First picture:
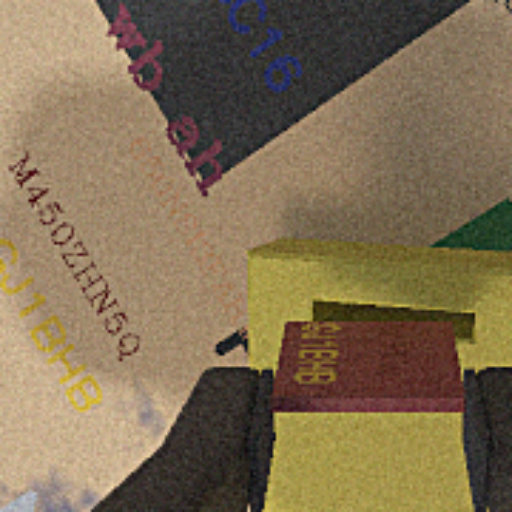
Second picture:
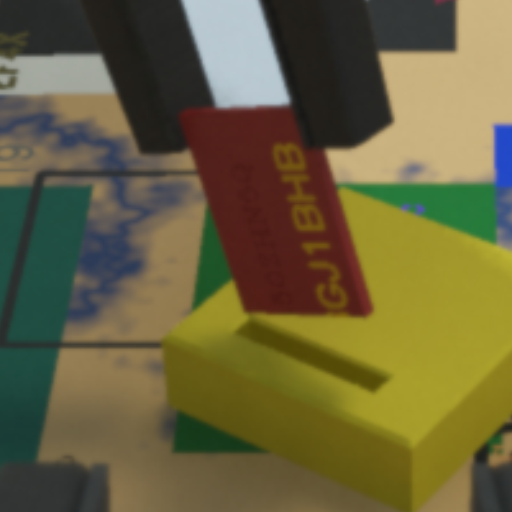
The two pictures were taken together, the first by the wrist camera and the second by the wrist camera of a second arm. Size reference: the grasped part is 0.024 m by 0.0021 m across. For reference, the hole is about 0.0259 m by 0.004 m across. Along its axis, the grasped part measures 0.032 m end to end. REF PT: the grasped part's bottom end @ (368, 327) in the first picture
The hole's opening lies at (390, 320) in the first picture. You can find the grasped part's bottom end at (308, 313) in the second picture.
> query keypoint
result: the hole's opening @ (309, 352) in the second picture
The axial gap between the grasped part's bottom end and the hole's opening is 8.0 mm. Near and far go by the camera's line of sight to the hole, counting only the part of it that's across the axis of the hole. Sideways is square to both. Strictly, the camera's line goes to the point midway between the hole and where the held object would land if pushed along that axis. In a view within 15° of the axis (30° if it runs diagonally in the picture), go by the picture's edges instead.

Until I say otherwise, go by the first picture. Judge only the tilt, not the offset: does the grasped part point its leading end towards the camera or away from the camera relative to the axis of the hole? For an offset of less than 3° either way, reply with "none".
away
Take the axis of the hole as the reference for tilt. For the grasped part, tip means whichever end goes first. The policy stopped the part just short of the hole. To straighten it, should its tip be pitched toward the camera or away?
Its tip should be pitched toward the camera.
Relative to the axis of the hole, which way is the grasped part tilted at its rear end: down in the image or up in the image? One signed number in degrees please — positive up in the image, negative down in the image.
-15
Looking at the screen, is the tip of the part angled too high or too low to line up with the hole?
Too high
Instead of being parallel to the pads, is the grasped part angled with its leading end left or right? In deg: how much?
0°
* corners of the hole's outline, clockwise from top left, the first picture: (311, 300), (473, 313), (472, 340), (311, 325)
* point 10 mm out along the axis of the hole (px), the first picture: (366, 334)
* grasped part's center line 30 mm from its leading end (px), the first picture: (368, 399)
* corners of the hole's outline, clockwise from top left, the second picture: (232, 329), (248, 316), (389, 375), (373, 390)
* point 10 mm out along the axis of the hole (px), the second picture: (307, 298)
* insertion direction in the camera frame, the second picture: [0.04, 0.74, 0.67]
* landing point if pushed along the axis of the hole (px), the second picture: (310, 355)
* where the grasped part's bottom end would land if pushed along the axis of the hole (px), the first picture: (387, 316)
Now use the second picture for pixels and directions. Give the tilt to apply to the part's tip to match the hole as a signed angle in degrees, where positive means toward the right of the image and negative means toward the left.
-14°
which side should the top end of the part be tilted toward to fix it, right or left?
right
